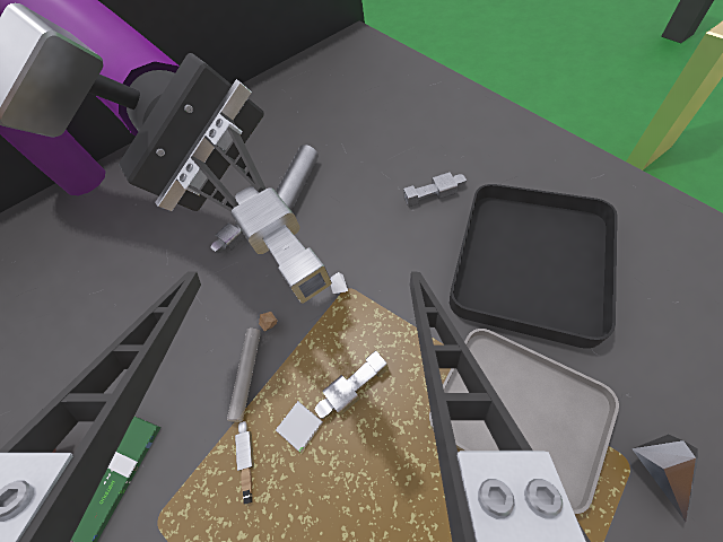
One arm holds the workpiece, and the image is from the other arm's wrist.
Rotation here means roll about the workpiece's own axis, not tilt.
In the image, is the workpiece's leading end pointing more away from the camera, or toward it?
toward

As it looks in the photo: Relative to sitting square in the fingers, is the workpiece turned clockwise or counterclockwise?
clockwise
